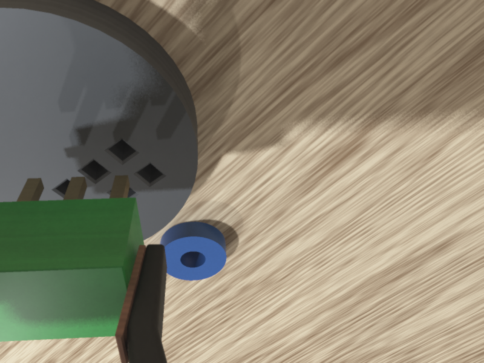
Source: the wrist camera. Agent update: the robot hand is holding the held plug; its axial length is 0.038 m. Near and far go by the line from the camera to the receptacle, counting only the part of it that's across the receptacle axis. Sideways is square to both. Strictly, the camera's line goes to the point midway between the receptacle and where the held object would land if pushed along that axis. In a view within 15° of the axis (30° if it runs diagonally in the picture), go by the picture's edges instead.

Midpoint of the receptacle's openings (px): [109, 182]
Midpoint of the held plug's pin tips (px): [83, 198]
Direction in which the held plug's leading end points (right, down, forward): [-0.06, -0.62, 0.79]
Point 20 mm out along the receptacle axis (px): [99, 228]
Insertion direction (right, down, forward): [-0.08, -0.65, 0.76]
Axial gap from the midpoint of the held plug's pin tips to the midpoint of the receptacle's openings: 12.7 mm
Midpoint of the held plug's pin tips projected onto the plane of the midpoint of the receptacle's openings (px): [90, 170]
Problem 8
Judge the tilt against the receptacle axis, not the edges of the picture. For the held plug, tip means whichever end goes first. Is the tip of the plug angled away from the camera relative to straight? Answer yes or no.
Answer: yes
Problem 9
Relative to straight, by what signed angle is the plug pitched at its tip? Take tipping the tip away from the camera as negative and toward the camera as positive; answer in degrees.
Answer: -2°
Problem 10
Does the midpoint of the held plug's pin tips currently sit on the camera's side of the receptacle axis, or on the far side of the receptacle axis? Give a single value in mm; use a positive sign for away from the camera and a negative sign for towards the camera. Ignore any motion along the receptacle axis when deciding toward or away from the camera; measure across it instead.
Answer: -3.5
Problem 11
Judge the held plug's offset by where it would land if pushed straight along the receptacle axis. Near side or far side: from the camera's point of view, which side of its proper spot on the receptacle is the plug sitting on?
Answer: Near side
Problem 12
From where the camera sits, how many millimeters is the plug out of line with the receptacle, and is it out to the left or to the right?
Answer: 6.2 mm, to the left
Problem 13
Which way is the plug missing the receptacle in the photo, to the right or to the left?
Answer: It's missing it to the left.
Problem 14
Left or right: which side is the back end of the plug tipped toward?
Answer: Left
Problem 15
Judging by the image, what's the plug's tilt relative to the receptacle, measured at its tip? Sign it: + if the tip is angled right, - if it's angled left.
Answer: 2°
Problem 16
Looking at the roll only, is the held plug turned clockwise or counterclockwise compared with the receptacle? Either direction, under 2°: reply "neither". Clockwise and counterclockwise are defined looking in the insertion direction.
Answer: Clockwise
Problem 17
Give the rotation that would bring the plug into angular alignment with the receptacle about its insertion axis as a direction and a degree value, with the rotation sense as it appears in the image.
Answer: anticlockwise 37 deg
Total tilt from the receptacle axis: 3°
